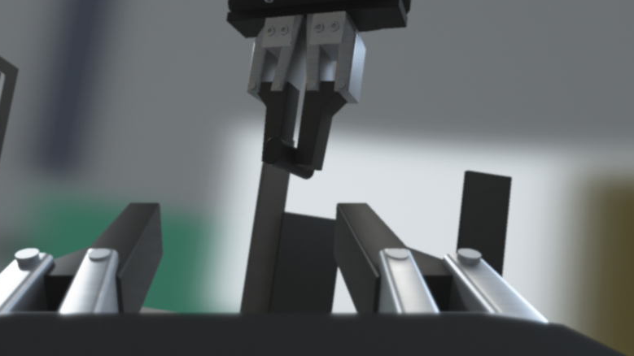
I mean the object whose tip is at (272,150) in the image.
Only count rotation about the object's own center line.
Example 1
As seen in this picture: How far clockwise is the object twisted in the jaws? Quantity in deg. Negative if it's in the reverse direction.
9

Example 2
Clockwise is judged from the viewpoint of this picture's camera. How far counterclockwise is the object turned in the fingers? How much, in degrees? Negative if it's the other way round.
-9

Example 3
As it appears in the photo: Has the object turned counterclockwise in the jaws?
No
